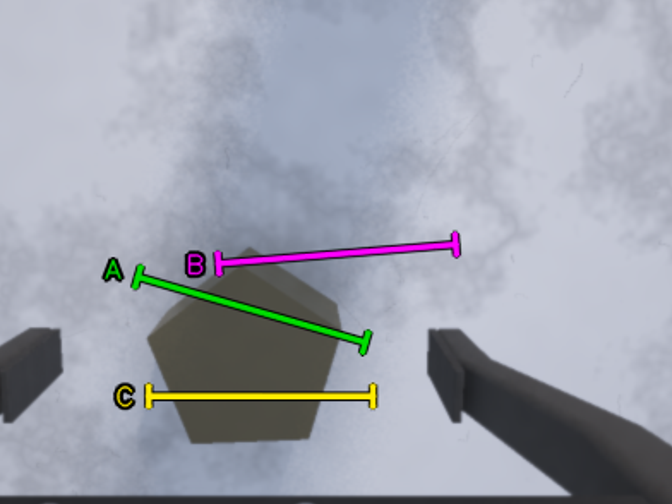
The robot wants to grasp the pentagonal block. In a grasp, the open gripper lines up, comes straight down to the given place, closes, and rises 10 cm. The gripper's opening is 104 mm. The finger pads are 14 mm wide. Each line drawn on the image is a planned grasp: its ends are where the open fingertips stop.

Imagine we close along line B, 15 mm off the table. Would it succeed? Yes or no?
No
